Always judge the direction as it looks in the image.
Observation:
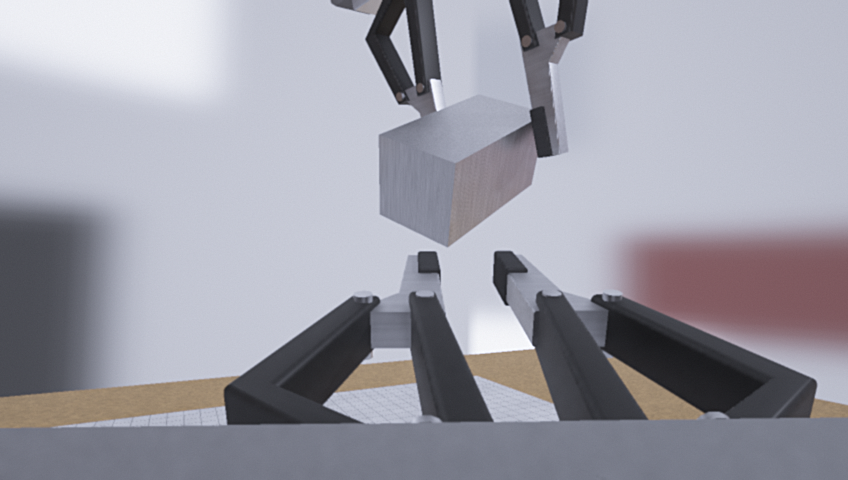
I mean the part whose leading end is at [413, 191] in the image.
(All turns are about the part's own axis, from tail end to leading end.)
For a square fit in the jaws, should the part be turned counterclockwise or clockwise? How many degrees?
30 degrees counterclockwise
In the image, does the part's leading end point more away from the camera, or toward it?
Toward
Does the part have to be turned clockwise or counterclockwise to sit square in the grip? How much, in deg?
30 degrees counterclockwise
